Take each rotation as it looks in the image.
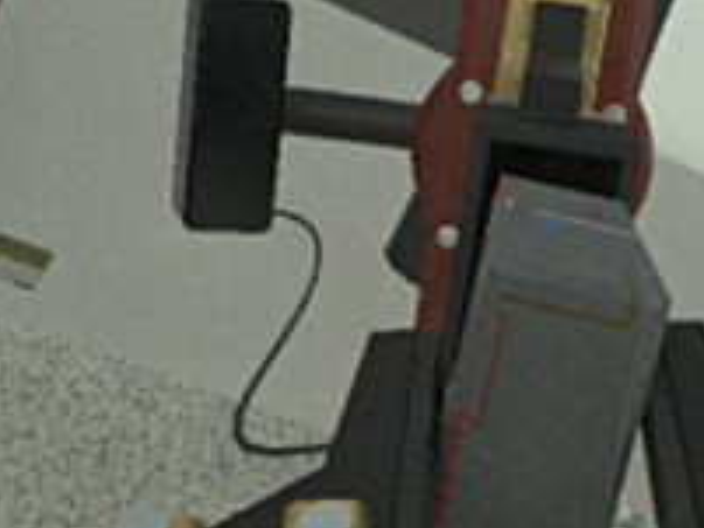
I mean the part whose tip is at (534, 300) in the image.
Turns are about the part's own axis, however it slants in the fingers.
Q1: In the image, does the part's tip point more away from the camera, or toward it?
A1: away

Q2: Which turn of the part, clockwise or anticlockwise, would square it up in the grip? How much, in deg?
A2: 16° anticlockwise
